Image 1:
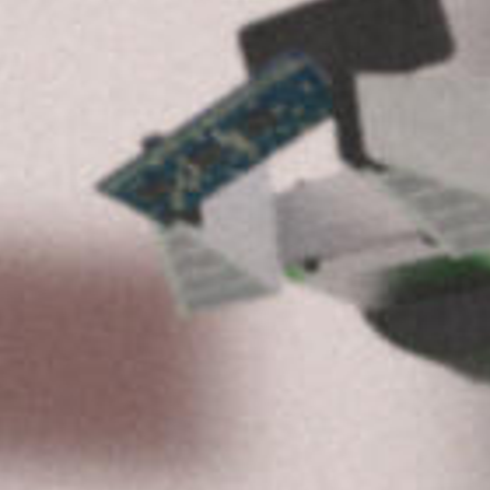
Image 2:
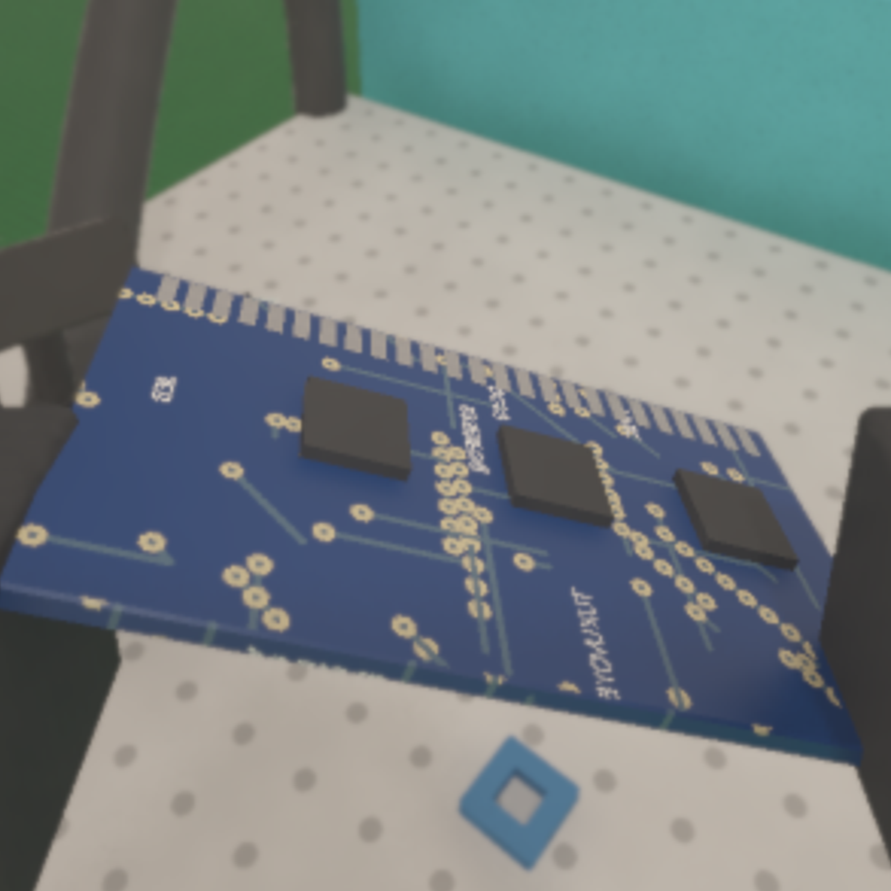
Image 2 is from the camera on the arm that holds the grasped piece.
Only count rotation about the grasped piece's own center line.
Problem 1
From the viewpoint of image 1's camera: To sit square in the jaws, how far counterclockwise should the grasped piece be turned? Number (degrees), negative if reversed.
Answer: -20.6
